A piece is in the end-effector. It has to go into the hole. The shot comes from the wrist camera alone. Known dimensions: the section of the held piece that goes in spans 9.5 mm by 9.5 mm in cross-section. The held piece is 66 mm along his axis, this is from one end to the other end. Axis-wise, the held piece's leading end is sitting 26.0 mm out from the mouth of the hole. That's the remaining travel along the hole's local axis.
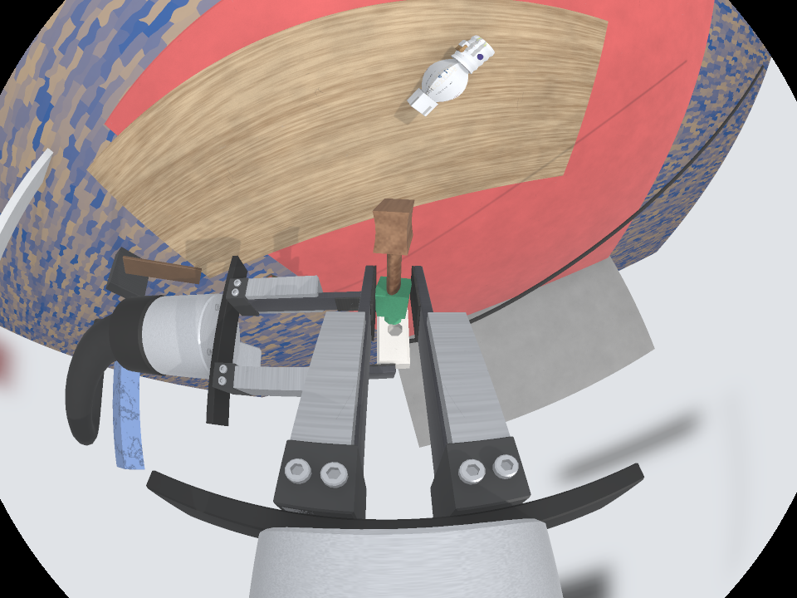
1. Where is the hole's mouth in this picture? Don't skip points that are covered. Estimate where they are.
(394, 329)

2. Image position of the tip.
(393, 319)

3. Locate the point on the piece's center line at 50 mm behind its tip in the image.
(394, 236)

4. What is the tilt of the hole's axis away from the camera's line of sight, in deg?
21.0°

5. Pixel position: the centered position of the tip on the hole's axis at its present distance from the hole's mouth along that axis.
(393, 313)

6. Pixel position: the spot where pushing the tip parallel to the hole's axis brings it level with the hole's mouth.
(394, 335)

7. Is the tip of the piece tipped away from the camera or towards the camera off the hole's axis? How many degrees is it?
towards, 30.6°

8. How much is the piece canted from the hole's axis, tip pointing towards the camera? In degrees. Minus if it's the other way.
+30.6

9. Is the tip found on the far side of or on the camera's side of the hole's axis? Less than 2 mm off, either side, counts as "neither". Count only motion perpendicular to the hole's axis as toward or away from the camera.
camera's side

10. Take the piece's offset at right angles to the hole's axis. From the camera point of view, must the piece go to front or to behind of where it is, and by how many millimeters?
To behind, 4 mm

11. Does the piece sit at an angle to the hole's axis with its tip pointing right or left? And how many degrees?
left, 4.5°

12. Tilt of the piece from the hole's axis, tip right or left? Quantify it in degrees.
left, 4.5°
